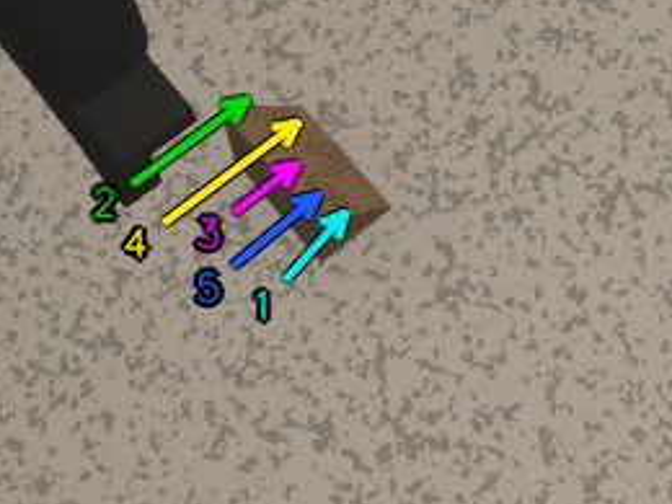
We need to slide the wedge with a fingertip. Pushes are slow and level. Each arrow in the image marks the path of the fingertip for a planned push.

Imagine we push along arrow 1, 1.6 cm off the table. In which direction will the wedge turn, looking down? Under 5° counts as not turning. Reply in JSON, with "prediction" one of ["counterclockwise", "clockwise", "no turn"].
{"prediction": "counterclockwise"}
